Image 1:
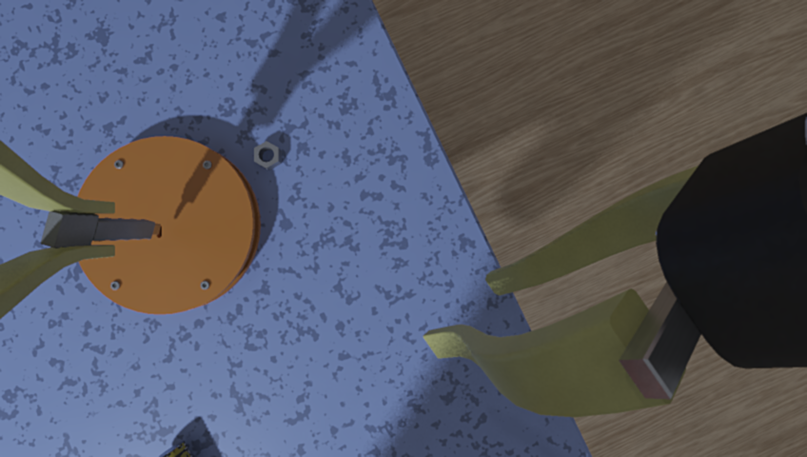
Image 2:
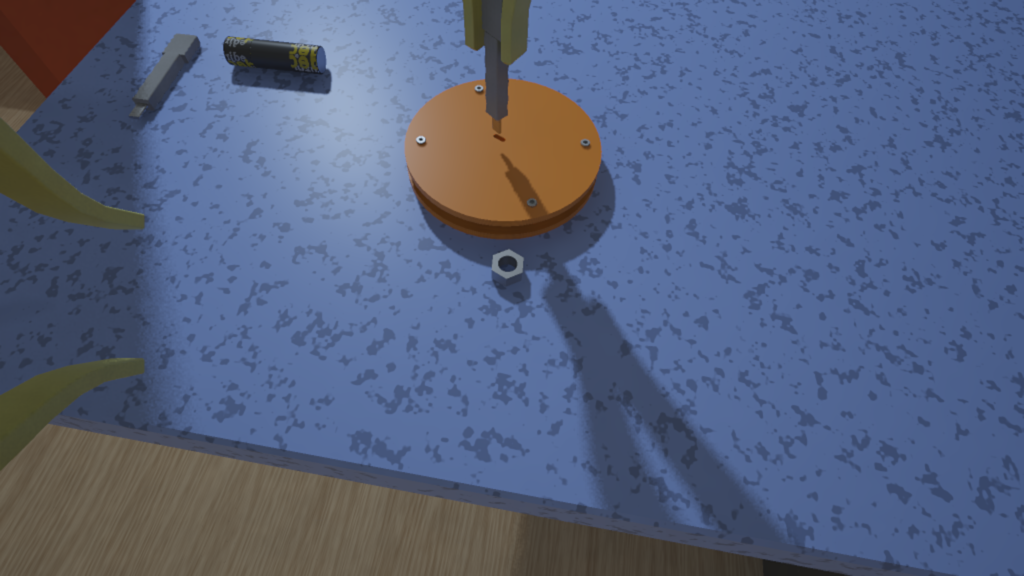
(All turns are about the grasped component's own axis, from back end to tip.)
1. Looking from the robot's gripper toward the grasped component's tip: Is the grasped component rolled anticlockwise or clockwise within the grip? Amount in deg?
15 degrees clockwise

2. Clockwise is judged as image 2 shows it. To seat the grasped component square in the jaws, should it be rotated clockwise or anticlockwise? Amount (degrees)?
15 degrees anticlockwise
